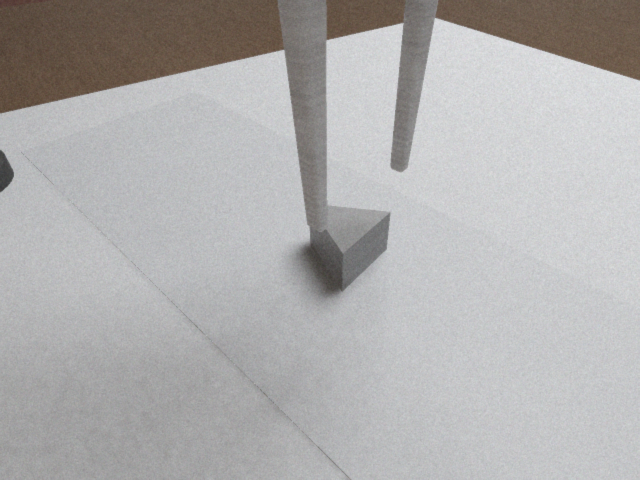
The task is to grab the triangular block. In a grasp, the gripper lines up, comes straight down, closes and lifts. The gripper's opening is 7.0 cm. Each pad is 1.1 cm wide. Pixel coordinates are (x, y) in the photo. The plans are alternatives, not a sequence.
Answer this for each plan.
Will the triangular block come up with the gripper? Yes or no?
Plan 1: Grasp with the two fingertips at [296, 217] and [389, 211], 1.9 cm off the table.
No
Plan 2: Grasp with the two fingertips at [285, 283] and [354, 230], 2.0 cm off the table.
No
